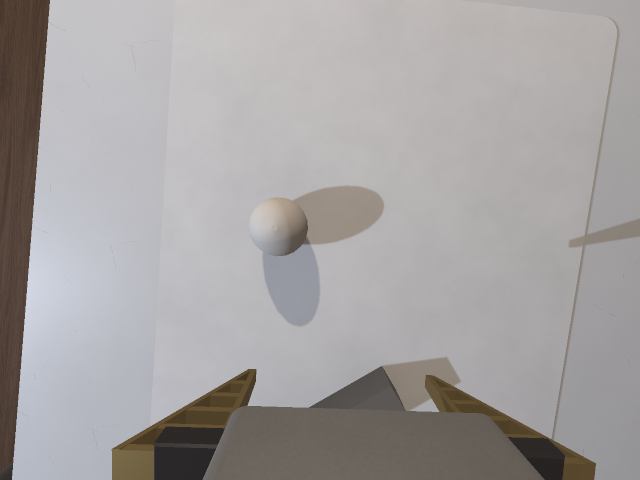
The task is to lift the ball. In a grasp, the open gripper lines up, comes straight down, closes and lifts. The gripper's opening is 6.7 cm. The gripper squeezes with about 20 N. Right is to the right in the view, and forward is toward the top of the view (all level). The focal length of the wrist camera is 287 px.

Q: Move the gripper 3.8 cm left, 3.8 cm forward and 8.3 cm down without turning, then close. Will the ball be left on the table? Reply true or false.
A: true
